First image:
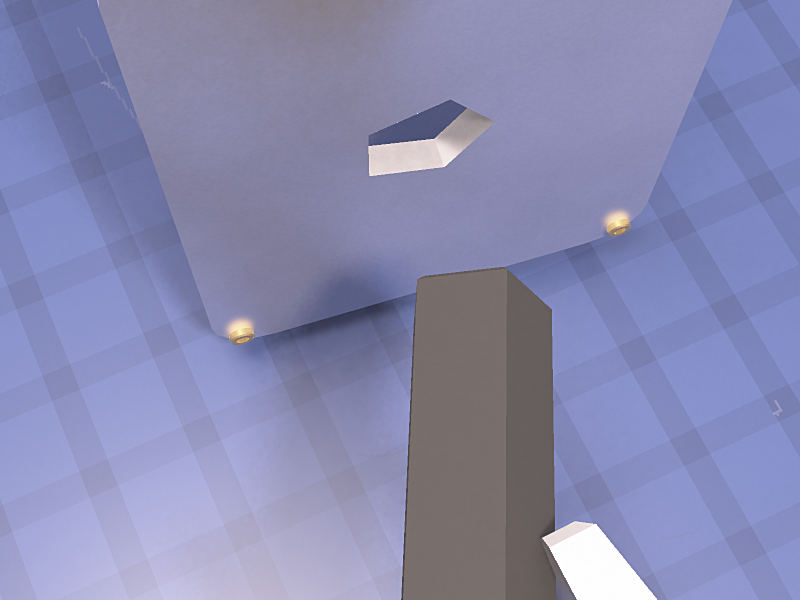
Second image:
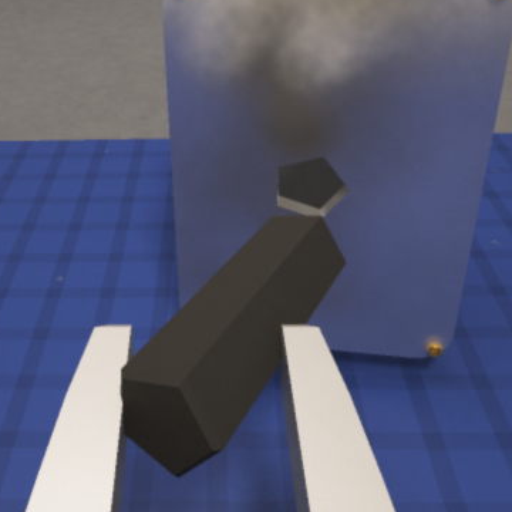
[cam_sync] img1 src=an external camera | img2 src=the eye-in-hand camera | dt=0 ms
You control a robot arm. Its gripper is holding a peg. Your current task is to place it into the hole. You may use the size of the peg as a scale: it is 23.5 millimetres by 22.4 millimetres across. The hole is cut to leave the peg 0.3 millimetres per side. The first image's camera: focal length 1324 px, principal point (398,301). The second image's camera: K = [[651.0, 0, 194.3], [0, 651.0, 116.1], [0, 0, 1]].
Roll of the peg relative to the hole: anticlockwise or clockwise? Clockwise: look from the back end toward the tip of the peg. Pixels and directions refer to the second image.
Clockwise
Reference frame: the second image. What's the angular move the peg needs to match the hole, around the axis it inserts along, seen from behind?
2.4 degrees counterclockwise
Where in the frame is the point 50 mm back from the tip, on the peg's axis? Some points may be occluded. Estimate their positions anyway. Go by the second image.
(224,346)
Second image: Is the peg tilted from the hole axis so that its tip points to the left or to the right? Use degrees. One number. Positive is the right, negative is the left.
19.6
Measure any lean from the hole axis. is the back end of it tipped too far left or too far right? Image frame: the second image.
left
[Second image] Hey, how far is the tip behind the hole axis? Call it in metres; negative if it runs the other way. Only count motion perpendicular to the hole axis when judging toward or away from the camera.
0.000
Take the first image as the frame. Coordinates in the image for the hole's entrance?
(425,140)
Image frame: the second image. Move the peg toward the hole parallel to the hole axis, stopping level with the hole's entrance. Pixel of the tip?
(306,187)
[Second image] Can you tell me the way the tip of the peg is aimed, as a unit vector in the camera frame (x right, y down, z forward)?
[0.49, -0.27, 0.83]
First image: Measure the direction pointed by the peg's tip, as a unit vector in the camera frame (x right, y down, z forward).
[0.05, -0.86, 0.51]
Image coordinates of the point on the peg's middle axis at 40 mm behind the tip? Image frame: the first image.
(472,529)
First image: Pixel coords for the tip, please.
(476,298)
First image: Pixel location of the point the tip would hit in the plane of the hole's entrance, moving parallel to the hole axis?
(419,141)
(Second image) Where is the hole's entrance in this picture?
(309,188)
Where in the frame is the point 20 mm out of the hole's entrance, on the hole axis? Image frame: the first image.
(462,242)
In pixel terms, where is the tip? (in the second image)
(305,247)
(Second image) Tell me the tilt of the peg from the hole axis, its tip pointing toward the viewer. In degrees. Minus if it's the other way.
-10.1
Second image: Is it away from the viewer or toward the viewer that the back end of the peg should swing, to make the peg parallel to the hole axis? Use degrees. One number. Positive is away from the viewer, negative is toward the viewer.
10.1
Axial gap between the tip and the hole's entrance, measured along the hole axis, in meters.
0.030 m
